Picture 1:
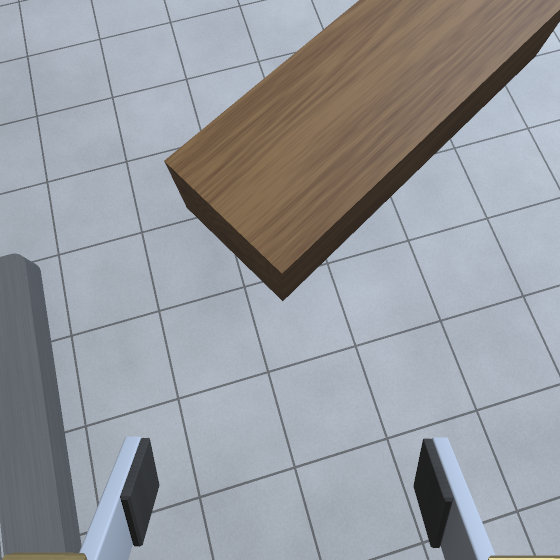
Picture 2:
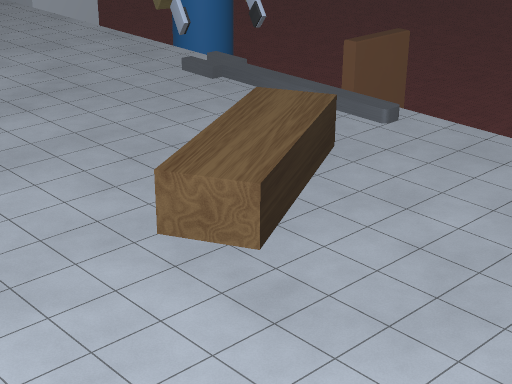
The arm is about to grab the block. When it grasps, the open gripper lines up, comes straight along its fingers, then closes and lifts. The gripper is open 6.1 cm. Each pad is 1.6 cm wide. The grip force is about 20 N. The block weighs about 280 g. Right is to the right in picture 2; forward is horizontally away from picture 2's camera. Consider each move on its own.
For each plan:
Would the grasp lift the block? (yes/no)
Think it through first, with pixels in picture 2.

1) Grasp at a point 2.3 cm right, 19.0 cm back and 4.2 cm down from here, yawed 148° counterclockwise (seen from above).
Open fingertips: (201, 155) and (300, 158)
Their height above the table: 3.5 cm
Way in: a finger hits the block at (187, 156).
Answer: no

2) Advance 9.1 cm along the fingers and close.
Open fingertips: (222, 128) and (293, 118)
Their height above the table: 1.3 cm
Way in: clear.
The fingers overlap it by 1.7 cm from their tips.
They meet a corner or a slope.
That's too steep for friction to hold.
Answer: no
